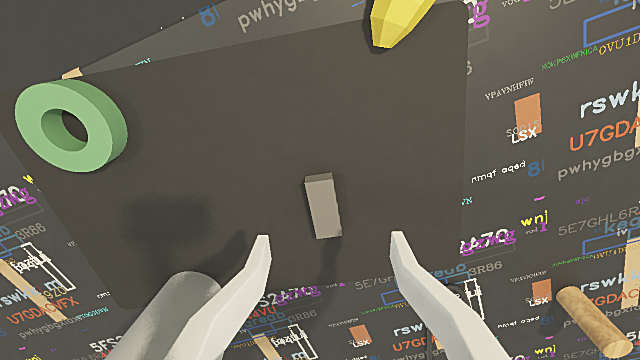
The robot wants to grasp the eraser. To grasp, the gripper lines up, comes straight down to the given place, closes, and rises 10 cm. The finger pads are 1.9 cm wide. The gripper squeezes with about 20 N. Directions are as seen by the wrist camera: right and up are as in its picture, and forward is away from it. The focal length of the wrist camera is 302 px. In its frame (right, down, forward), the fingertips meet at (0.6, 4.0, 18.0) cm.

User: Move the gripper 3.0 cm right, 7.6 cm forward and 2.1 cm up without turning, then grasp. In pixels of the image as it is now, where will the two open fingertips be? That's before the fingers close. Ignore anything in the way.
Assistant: (319, 202) and (405, 200)

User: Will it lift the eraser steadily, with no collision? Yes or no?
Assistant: No
